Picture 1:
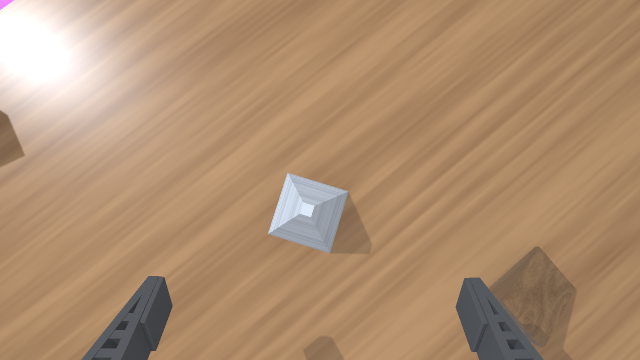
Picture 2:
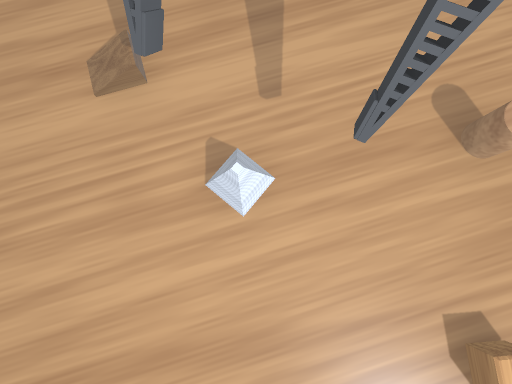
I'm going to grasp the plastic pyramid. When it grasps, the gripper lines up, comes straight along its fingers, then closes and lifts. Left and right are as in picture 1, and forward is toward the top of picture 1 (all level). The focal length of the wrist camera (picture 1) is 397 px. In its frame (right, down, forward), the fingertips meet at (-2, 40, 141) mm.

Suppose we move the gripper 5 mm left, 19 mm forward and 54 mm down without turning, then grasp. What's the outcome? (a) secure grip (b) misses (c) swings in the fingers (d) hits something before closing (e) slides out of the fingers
e
